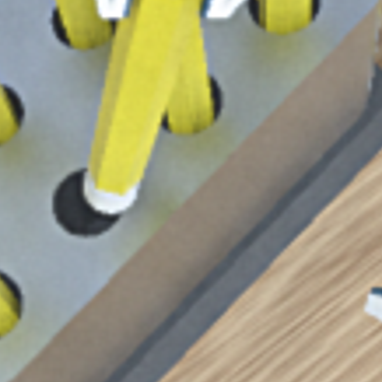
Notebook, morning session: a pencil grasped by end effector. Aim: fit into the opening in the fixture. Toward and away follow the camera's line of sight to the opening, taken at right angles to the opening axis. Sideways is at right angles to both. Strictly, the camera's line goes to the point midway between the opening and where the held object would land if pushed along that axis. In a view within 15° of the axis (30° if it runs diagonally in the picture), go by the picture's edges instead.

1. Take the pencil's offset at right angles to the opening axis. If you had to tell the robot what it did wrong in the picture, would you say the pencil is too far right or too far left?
I'd say it's too far right.
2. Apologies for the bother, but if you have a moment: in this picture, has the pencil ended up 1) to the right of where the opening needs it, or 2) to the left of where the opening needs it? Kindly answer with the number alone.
1
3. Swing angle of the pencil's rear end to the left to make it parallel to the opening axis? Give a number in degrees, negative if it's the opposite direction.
+11
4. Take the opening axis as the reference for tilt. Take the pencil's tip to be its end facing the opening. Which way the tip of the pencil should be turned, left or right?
It should be turned to the right.
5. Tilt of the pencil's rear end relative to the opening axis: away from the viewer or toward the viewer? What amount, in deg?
toward, 6 degrees
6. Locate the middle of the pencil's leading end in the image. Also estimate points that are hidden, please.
(109, 189)
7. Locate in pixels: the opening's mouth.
(87, 202)
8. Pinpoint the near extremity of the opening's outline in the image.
(101, 234)
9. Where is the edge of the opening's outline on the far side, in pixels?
(74, 171)
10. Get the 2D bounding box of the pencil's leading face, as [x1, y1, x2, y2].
[88, 169, 130, 209]
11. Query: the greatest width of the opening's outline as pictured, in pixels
73 px
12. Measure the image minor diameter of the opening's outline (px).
68 px
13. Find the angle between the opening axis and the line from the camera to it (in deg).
20 degrees
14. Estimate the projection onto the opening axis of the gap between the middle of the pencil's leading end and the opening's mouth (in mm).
1.0 mm
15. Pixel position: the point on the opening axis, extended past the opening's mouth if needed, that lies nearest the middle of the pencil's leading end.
(86, 201)
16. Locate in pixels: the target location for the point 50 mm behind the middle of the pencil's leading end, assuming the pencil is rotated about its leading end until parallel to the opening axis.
(71, 92)
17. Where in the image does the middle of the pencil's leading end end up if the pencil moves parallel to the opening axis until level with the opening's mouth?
(110, 190)
